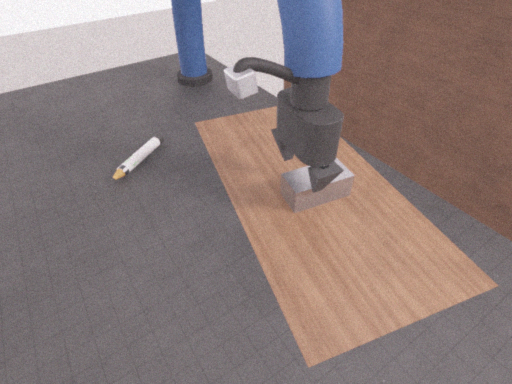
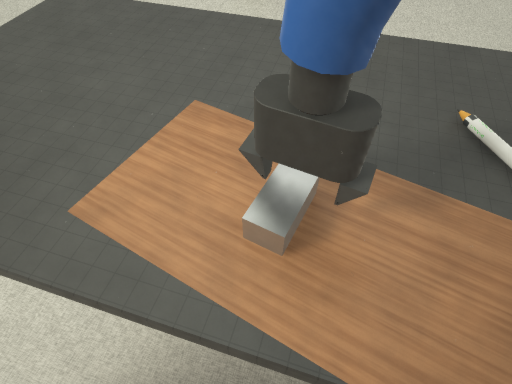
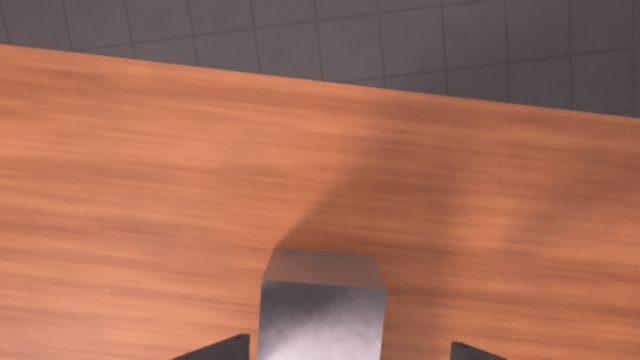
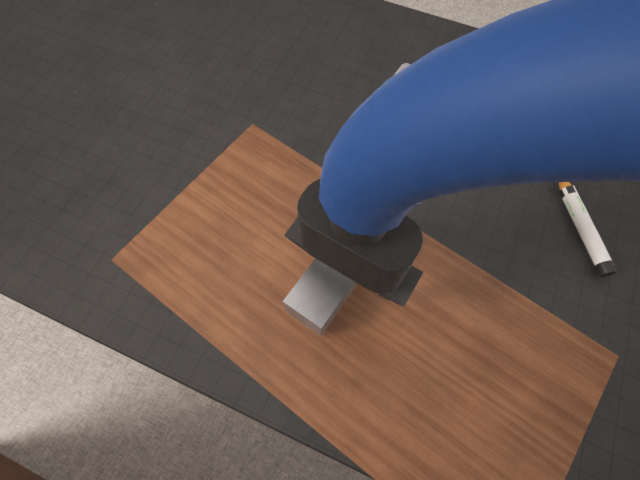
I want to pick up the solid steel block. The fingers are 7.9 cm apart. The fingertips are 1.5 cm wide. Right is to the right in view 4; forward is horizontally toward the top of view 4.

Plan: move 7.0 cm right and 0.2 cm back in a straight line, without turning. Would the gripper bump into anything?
Yes
